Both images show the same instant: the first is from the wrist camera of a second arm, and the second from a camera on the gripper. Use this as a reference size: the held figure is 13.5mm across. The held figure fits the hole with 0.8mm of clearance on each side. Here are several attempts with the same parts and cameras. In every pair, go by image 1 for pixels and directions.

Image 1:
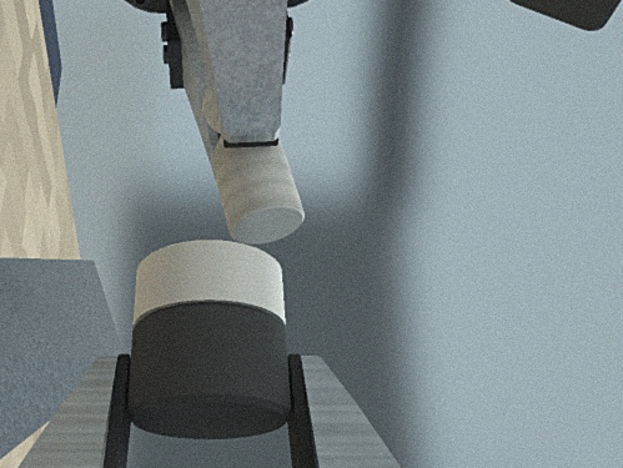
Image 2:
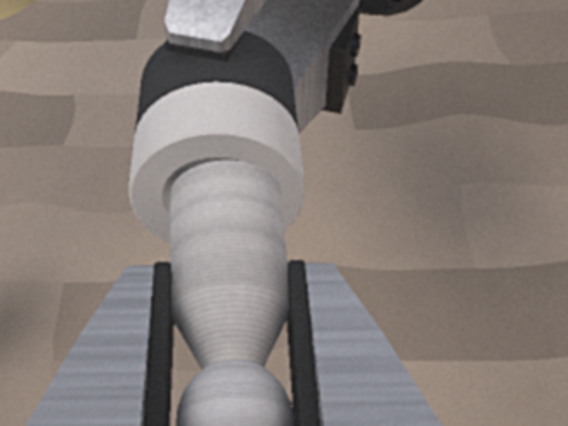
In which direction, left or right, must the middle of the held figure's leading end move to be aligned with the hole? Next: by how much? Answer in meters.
Left, 0.0102 m
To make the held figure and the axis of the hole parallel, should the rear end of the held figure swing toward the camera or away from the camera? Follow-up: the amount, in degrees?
Away, 2.0°
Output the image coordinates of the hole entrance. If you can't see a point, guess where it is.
(209, 273)
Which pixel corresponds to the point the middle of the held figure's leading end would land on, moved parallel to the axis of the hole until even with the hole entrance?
(270, 269)

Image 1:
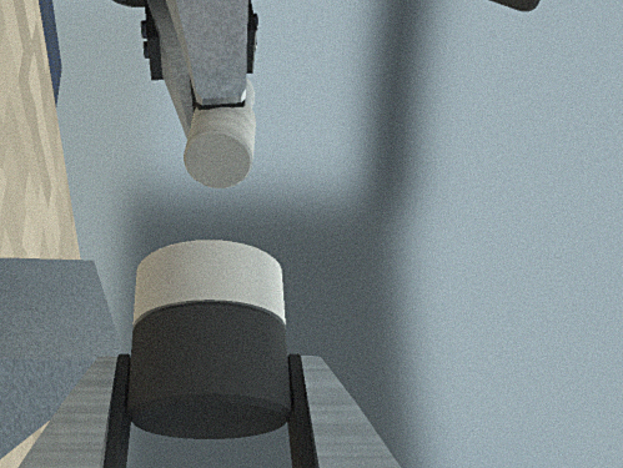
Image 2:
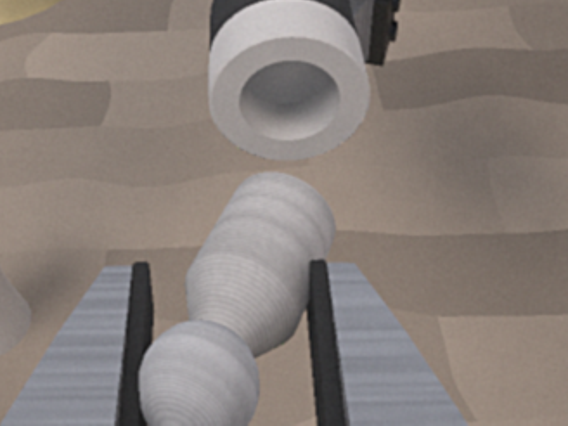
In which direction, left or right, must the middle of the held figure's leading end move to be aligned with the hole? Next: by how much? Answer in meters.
Left, 0.0016 m
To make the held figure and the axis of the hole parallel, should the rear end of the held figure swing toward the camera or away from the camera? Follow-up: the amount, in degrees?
Toward, 21.8°
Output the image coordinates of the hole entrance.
(209, 273)
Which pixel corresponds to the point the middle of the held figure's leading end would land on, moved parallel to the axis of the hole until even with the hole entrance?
(218, 279)
